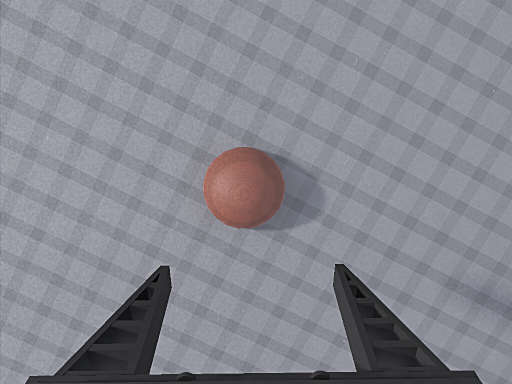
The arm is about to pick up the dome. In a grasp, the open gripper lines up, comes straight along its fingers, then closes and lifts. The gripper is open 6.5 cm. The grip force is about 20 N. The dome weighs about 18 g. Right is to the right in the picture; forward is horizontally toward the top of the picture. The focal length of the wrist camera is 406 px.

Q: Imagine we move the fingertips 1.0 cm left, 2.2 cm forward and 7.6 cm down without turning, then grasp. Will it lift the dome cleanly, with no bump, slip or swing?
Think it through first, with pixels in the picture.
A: Open fingertips: (177, 189) and (290, 189)
Their height above the table: 0.8 cm
Way in: clear.
The fingers overlap it by 1.6 cm from their tips.
Width at the pads: 4.5 cm
Once gripped, the pads press on it about 20° from head-on.
Weight: about 18 g
Center of mass: (243, 190)
The pads can hold that.
Answer: Yes.
